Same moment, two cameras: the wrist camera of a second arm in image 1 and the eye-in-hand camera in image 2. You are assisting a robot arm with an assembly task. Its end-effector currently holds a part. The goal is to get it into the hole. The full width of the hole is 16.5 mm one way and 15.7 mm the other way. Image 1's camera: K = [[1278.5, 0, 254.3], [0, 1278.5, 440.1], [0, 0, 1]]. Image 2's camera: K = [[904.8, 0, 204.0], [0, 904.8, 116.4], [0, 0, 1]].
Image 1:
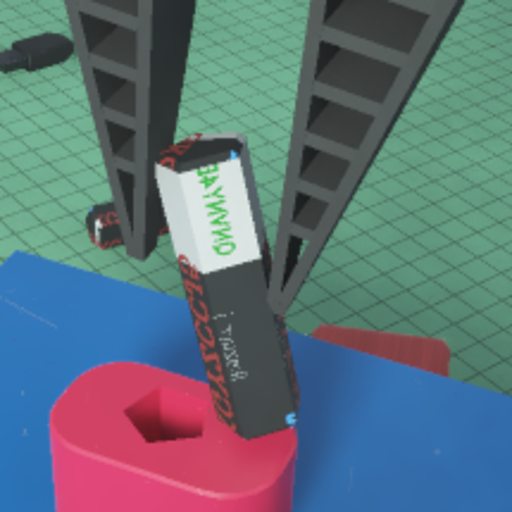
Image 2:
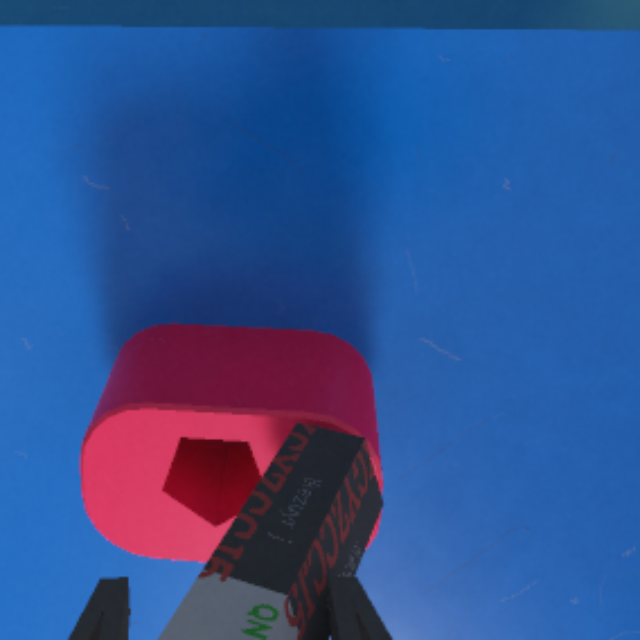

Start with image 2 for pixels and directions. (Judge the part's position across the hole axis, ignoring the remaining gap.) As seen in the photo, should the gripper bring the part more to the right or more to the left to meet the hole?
It should bring it more to the left.
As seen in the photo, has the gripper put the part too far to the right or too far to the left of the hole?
It has put it too far to the right.
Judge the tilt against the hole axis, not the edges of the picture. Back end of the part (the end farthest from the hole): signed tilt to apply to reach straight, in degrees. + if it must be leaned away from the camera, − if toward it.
3°
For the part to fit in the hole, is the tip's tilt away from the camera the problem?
Yes
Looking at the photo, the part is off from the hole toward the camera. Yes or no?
Yes
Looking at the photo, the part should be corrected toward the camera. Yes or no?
No
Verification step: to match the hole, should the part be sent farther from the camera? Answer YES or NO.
YES
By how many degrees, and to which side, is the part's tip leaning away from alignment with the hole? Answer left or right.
17 degrees, right
